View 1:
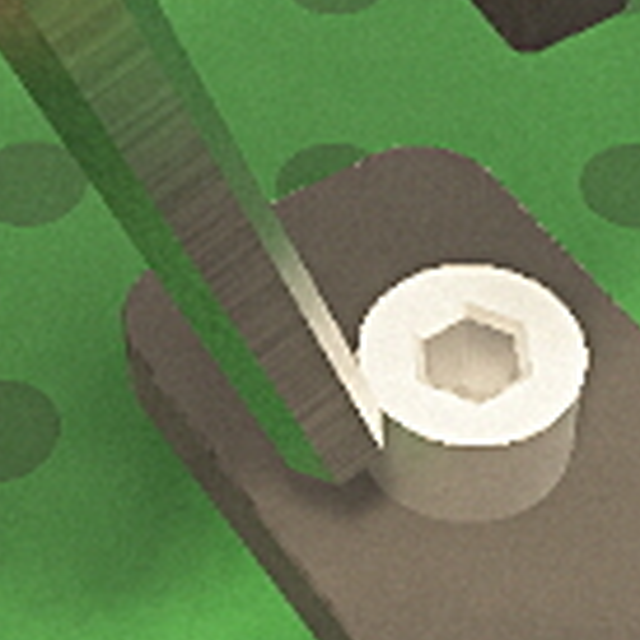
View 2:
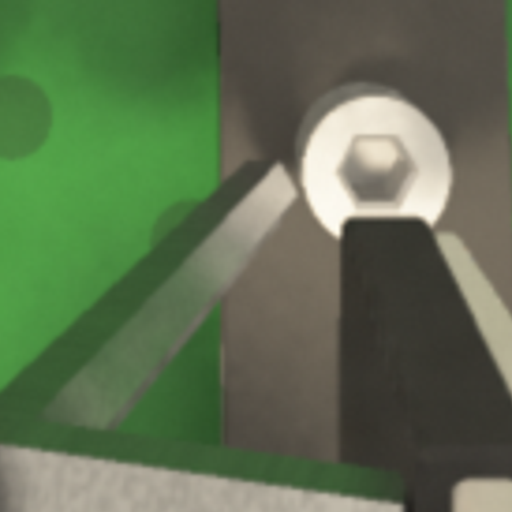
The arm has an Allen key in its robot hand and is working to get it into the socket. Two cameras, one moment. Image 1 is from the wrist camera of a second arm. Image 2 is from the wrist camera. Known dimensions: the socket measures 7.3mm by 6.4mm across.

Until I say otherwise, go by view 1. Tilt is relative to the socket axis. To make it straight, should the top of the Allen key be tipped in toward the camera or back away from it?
It should be tipped 11.7 degrees back away from the camera.
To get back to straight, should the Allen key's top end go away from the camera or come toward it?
Away
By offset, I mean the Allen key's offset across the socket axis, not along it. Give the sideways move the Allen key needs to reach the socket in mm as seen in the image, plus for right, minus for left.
+8.7 mm
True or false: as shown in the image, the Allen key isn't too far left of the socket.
False
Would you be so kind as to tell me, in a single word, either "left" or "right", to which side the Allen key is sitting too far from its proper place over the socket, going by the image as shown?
left
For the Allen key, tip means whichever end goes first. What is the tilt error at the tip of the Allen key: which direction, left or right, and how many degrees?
Right, 13.3°
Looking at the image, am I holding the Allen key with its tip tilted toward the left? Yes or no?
No
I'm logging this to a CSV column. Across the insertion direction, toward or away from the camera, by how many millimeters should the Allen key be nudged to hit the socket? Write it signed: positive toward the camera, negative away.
-8.4
